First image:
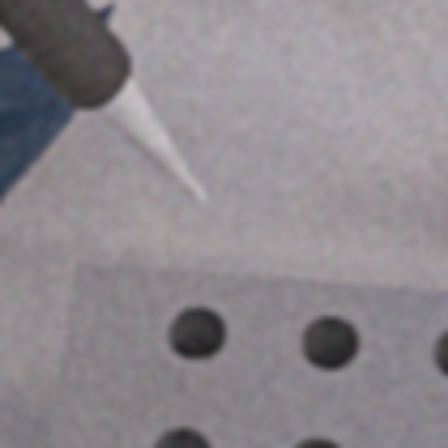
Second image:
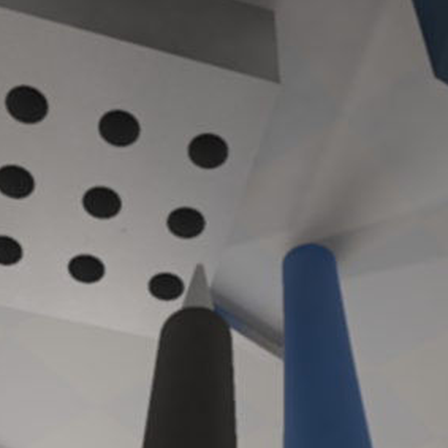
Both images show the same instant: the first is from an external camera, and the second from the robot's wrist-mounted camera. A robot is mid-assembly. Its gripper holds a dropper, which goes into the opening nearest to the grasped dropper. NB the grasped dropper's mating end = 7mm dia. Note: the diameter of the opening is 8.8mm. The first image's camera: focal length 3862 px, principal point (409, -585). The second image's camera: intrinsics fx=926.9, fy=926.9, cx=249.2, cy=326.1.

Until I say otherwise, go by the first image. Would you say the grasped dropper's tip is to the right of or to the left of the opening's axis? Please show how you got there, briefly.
Tip at (200, 198), opening at (197, 333)
Gap along the axis ≈ 37.9 mm
Pushed straight in, it lands at (209, 336)
Its miss has a component of 11.7 px right
Scale that way ≈ 7.03 px/mm
Offset = 11.7 / 7.03 = 1.7 mm
Final answer: right

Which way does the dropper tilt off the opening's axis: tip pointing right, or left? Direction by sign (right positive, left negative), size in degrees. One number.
20

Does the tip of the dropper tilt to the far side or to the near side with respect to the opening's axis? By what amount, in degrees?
far side, 1°
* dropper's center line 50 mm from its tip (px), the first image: (50, 22)
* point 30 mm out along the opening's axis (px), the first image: (190, 225)
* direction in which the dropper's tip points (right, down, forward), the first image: [0.34, 0.59, 0.73]
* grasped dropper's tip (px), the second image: (199, 266)
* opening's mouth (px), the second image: (208, 151)
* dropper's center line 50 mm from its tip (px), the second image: (193, 380)
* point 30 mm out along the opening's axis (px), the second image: (204, 234)
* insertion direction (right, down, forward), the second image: [-0.01, -0.66, 0.75]
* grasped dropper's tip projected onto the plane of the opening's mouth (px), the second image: (204, 158)

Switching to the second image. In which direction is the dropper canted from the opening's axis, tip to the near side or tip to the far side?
far side

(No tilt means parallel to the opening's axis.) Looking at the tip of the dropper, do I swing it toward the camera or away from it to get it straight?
Toward
